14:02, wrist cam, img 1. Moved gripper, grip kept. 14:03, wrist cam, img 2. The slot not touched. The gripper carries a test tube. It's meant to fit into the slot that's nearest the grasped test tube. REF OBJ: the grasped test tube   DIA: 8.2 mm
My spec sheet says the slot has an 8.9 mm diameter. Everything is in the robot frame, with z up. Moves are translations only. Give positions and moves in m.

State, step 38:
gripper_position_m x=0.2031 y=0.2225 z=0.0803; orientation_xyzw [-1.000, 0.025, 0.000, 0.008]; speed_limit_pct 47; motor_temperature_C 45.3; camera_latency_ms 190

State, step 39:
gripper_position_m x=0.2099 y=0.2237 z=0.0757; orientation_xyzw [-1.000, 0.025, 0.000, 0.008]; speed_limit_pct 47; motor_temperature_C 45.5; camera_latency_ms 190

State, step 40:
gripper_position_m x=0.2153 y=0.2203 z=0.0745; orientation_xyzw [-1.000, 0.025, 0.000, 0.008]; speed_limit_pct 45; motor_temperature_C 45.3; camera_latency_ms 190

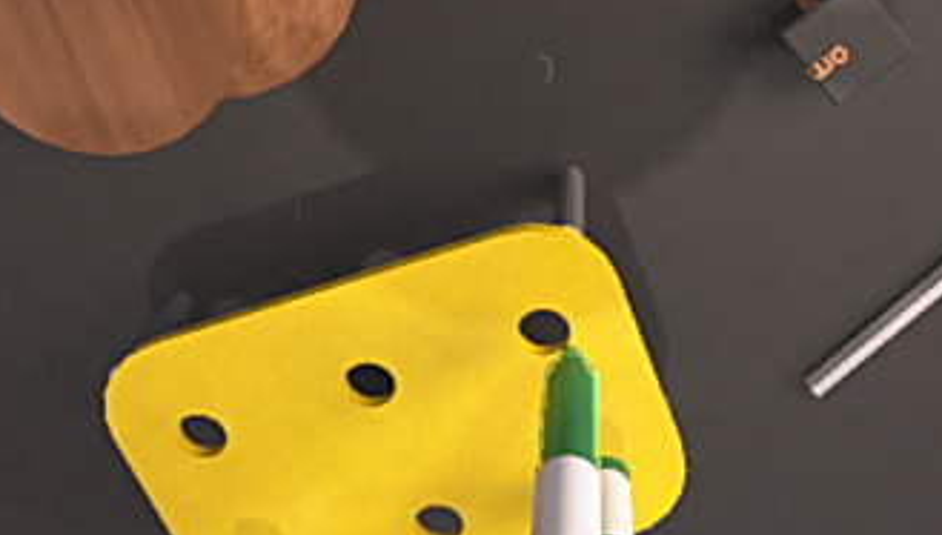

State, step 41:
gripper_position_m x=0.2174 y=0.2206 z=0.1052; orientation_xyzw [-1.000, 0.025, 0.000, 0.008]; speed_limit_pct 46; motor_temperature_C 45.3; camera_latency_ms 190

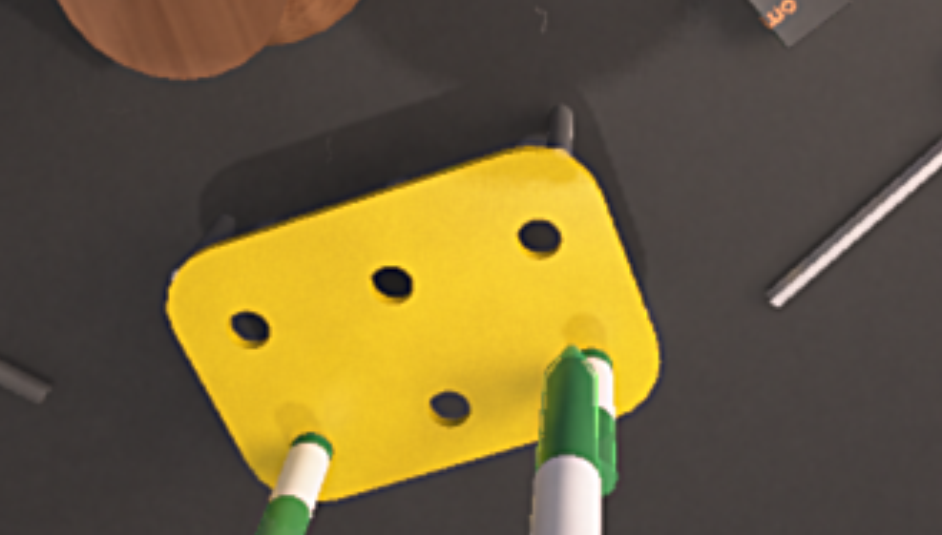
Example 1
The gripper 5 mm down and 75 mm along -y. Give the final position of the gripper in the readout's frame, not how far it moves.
x=0.2174 y=0.1456 z=0.1002
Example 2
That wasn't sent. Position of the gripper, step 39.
x=0.2099 y=0.2237 z=0.0757
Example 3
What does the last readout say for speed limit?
46%
